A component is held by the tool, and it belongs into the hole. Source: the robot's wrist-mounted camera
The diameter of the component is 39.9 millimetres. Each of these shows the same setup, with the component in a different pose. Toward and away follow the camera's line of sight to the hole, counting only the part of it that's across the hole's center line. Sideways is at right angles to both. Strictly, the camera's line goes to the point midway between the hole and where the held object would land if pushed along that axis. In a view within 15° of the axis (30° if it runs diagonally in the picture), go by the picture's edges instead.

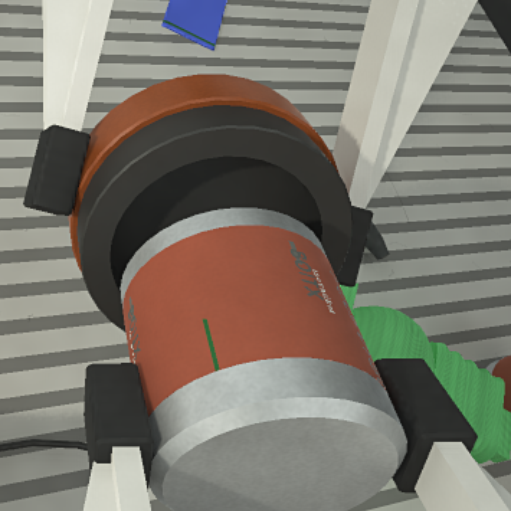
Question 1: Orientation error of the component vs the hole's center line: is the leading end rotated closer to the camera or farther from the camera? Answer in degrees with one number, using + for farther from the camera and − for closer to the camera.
-10.0

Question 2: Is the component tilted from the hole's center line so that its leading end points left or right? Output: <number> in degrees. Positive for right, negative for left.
4.2

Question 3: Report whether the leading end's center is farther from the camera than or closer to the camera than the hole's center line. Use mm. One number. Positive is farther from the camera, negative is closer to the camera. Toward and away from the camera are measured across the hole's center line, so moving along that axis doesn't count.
2.2

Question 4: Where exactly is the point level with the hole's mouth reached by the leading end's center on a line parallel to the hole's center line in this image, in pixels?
(212, 260)

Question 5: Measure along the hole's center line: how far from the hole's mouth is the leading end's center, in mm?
5.3 mm

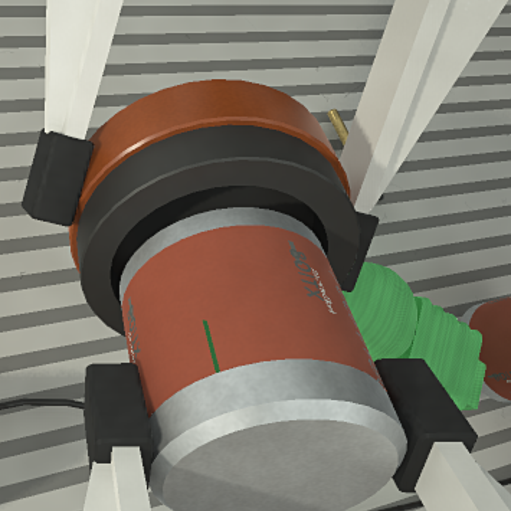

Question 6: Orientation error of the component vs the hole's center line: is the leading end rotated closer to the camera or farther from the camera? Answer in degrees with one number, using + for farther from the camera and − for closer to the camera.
-0.7

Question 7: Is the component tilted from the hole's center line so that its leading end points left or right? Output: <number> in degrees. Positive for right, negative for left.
-0.2

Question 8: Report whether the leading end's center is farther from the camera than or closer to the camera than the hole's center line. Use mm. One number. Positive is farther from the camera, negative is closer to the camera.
0.6

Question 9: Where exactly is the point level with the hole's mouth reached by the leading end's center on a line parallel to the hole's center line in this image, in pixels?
(216, 270)

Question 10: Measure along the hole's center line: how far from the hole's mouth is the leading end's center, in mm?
1.3 mm

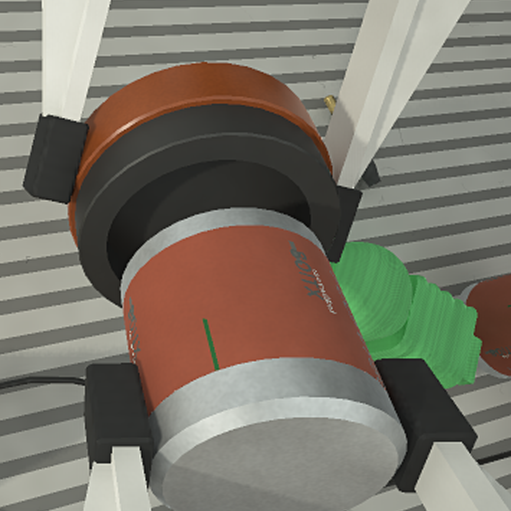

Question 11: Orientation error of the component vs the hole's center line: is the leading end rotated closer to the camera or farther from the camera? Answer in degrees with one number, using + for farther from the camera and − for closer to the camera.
0.1

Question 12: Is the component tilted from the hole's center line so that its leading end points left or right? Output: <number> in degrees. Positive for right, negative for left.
0.0

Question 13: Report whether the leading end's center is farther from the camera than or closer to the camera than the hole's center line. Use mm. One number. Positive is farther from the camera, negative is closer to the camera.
-1.3

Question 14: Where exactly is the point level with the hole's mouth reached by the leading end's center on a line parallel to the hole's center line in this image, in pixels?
(207, 235)

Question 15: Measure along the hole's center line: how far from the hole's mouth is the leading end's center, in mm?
11.8 mm

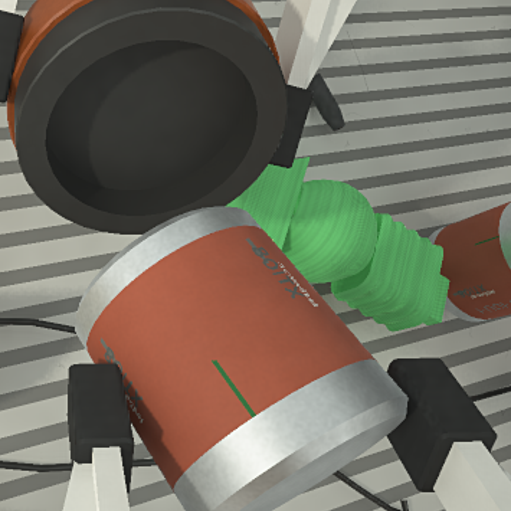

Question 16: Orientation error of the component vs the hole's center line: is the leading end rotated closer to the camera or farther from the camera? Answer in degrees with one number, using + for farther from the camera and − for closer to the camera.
-18.2

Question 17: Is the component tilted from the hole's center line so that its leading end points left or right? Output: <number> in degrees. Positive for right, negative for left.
-19.9

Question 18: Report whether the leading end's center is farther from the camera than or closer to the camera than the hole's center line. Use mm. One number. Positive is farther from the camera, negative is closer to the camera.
13.5

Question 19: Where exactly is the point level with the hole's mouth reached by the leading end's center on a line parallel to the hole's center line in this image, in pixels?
(139, 191)

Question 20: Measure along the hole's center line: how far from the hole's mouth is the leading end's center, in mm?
24.7 mm

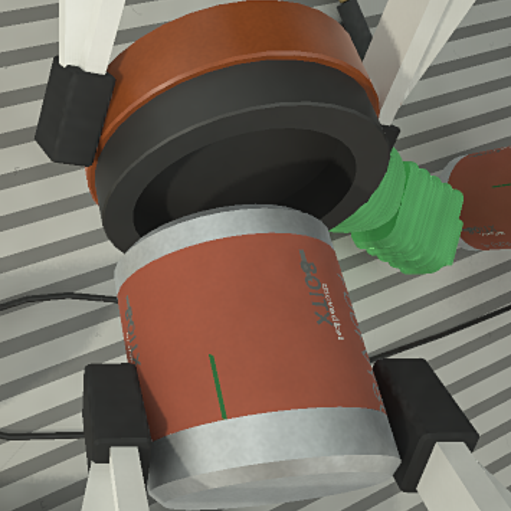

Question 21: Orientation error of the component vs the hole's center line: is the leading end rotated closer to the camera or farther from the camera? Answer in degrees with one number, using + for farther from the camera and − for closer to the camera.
-3.8

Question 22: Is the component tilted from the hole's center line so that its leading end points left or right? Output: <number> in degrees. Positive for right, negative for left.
2.0

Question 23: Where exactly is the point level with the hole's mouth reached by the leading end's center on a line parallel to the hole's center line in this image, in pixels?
(204, 208)

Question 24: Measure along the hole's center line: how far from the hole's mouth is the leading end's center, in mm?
10.2 mm

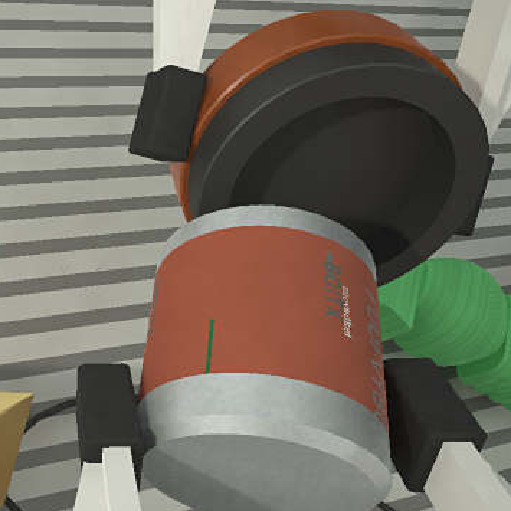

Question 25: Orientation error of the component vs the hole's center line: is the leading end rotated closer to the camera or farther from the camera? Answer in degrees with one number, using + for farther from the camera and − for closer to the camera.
-5.4

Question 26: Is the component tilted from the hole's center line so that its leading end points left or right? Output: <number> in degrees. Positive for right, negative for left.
20.0

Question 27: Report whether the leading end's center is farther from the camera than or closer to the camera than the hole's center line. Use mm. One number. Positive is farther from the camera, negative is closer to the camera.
0.4

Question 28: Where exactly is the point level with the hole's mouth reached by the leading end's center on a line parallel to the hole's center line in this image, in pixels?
(251, 242)

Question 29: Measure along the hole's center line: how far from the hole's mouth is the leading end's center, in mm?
7.9 mm

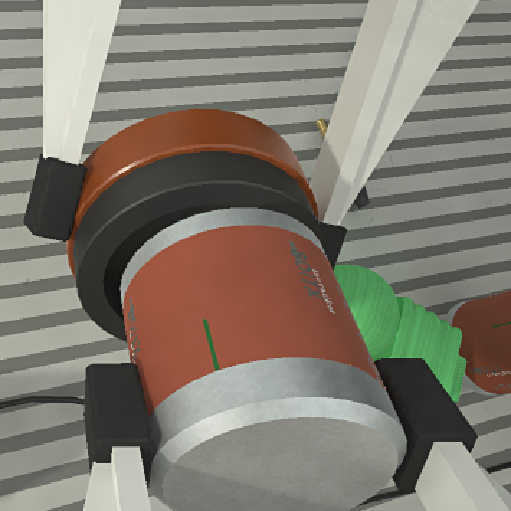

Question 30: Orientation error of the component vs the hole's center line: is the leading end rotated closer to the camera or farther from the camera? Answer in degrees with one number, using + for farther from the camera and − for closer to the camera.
0.0

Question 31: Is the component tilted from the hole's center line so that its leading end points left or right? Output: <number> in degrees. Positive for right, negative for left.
0.0

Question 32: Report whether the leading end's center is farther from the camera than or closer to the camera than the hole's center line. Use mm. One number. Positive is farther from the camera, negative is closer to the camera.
-12.3

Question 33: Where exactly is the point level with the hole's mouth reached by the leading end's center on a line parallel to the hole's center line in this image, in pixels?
(207, 235)

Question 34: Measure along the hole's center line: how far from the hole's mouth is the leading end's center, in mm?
12.0 mm
